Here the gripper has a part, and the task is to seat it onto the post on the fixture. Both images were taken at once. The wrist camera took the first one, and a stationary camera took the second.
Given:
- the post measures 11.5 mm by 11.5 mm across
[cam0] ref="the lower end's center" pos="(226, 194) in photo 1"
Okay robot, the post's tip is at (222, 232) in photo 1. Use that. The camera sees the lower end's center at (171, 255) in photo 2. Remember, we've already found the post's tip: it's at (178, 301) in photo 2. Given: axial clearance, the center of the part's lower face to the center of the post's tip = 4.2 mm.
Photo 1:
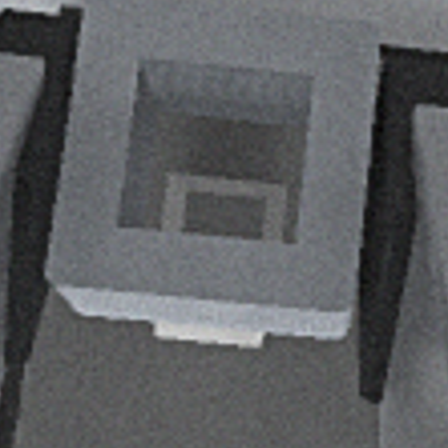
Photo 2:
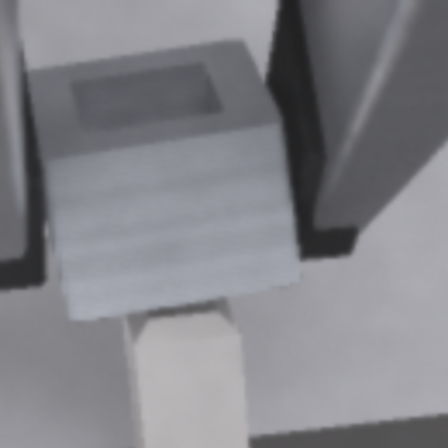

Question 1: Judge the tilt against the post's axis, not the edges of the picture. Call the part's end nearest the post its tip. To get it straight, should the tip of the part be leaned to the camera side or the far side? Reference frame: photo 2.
Lean it 3° to the camera side.
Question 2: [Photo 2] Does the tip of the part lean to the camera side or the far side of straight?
It leans to the far side, by 3°.
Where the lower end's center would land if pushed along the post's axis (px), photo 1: (224, 204)
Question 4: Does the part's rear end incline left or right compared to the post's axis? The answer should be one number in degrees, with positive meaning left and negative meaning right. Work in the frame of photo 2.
+4
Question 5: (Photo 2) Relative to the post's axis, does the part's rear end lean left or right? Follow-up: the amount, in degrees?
4° left
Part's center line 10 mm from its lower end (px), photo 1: (221, 170)
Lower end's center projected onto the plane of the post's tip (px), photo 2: (174, 291)
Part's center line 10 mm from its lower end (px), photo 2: (156, 167)
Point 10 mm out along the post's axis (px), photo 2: (170, 212)
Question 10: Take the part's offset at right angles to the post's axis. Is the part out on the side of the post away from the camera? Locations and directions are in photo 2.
Yes
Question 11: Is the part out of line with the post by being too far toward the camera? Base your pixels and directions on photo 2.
No
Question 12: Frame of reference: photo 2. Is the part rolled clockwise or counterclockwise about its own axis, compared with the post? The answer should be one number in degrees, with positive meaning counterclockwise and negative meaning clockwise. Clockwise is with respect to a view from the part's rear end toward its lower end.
0
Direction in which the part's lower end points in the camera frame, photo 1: [-0.06, 0.26, 0.96]
